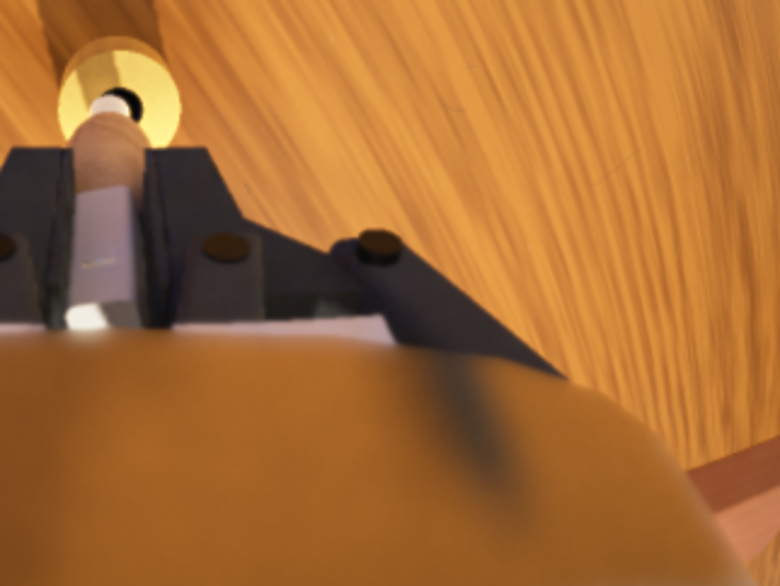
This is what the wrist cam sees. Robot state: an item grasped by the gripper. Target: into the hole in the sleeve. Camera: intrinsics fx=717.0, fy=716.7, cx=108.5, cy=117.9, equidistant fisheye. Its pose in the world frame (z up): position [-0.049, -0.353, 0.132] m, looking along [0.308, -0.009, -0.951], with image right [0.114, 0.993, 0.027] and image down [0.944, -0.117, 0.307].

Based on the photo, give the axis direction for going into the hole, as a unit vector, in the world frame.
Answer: [0.00, 0.00, -1.00]
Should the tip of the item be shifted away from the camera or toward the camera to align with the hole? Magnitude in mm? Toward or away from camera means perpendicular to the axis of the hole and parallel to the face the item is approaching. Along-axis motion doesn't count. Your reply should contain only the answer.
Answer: 0 mm
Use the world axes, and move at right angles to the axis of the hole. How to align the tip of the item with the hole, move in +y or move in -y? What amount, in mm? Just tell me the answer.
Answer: +y, 2 mm
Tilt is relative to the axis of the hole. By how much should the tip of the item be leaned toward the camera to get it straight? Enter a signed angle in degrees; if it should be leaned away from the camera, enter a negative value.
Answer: -5°
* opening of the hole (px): (119, 110)
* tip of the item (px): (109, 113)
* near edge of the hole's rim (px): (117, 88)
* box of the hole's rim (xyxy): [96, 88, 142, 132]
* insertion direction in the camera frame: [-0.03, -0.31, 0.95]
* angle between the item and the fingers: 0 degrees
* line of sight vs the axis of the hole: 17 degrees
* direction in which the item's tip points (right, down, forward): [0.00, -0.39, 0.92]
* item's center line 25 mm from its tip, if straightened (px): (113, 167)
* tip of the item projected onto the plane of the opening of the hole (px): (108, 113)
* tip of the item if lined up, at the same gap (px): (119, 111)
